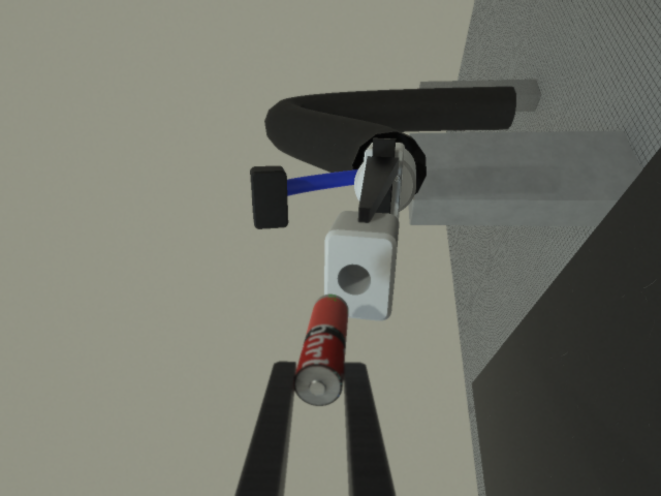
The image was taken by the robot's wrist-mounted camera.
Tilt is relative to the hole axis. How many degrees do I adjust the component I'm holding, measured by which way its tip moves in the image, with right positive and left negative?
5°
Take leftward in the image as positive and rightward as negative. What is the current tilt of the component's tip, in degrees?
5°
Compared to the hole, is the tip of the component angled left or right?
Left.
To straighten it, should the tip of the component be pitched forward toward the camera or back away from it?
The tip should be pitched forward toward the camera.
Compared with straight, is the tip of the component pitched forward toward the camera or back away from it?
The tip is pitched back away from the camera.
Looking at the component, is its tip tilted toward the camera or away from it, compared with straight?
away
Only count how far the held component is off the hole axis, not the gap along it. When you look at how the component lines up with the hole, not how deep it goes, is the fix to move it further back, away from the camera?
No
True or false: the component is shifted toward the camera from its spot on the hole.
False
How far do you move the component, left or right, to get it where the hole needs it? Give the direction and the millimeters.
5 mm right
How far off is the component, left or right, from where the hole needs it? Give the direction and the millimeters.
5 mm left
